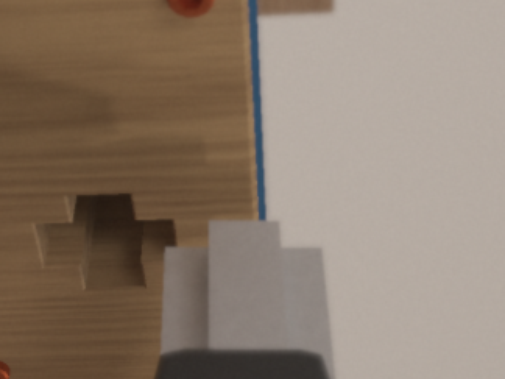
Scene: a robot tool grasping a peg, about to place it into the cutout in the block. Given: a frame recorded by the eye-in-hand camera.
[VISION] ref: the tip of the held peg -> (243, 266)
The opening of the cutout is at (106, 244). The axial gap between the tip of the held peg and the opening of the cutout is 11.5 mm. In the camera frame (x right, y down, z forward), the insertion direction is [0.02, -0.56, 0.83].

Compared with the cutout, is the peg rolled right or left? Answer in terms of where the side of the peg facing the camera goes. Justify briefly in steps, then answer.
Across its tip, its midline runs from (166, 266) to (320, 266)
Matched to the cutout, that would run from (166, 268) to (320, 264)
So it's rolled about 3° right
Answer: right
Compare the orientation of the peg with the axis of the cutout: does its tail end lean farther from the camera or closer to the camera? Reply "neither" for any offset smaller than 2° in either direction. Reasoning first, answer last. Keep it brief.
Tip at (243, 266)
10 mm back along its center line: (245, 358)
If it were straight, that would be at (245, 351)
The difference has a component of 7.6 px farther from the camera
At about 6.5 px/mm, that's 7.6 / 6.5 = 1.2 mm
Its tail end leans asin(1.2 / 10) = 7° that way, so its tip points closer to the camera
Answer: farther
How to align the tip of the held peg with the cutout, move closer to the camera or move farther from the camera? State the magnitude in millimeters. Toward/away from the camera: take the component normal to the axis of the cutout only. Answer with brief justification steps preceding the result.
Tip at (243, 266), cutout at (106, 244)
Gap along the axis ≈ 11.5 mm
Pushed straight in, it lands at (240, 184)
Its miss has a component of 66.3 px closer to the camera
Scale that way ≈ 5.98 px/mm
Offset = 66.3 / 5.98 = 11.1 mm
Answer: farther, 11.1 mm
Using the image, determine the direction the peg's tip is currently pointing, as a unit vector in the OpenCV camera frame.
[0.01, -0.65, 0.76]
